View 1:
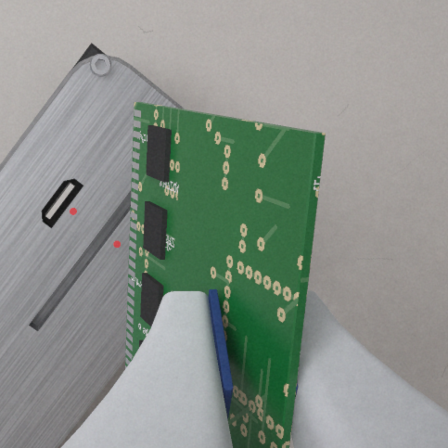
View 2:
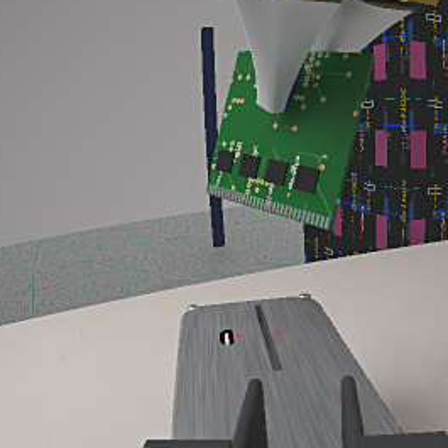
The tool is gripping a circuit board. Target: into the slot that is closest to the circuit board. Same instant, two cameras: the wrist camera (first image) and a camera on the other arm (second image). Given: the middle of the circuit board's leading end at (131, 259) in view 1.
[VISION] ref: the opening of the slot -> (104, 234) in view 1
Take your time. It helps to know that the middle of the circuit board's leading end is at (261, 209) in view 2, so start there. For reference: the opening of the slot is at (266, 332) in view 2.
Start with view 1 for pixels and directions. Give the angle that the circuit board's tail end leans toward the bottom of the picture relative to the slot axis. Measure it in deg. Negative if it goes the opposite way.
8
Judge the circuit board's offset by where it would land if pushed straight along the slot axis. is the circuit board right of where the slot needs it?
yes
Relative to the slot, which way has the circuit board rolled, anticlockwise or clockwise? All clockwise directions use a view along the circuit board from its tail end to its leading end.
anticlockwise
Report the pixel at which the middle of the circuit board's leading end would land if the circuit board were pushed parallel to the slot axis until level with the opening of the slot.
(110, 234)
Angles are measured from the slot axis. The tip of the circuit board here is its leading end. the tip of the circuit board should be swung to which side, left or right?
right
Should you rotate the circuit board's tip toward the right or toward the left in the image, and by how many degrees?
Toward the right, 14°
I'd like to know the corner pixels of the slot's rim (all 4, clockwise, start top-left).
(172, 135), (181, 142), (37, 331), (28, 325)
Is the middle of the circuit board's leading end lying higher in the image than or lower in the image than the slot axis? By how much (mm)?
0.1 mm higher
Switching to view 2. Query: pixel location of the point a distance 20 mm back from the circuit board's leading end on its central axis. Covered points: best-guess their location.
(274, 154)
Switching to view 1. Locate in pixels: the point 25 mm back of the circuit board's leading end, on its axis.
(183, 299)
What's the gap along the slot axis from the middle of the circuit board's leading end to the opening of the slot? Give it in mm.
46.2 mm
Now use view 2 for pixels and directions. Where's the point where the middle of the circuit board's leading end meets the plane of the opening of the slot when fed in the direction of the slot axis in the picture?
(269, 331)
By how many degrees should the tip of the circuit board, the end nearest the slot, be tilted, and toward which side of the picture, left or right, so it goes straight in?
15° to the right
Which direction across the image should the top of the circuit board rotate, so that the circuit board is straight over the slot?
Left
